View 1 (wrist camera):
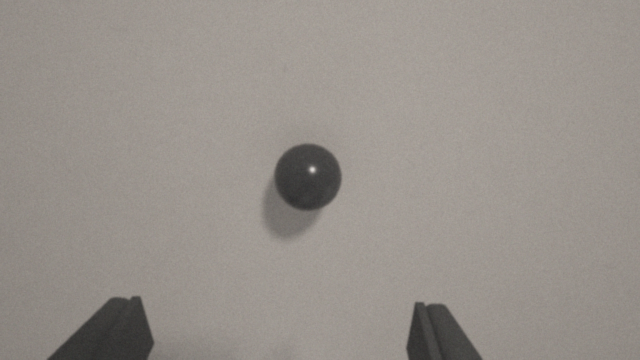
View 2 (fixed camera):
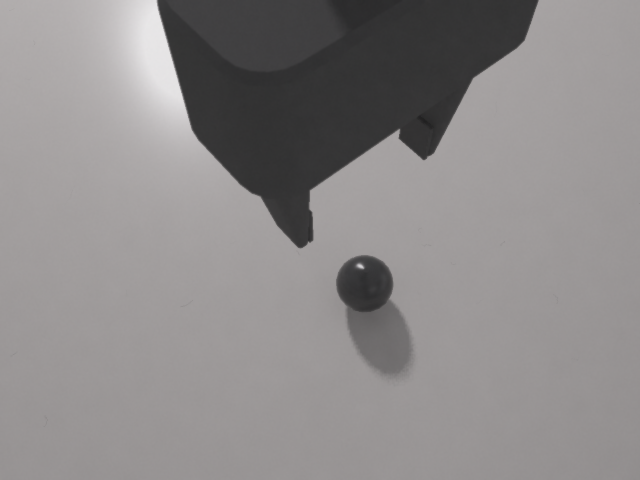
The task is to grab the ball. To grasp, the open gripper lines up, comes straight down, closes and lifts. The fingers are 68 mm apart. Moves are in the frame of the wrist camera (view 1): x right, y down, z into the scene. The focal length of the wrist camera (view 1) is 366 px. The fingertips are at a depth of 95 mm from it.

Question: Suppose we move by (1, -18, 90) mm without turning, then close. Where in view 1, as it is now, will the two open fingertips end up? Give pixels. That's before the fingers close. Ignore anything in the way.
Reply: (233, 216) and (368, 218)

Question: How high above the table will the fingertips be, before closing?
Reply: 24 mm

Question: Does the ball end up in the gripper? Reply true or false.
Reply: false
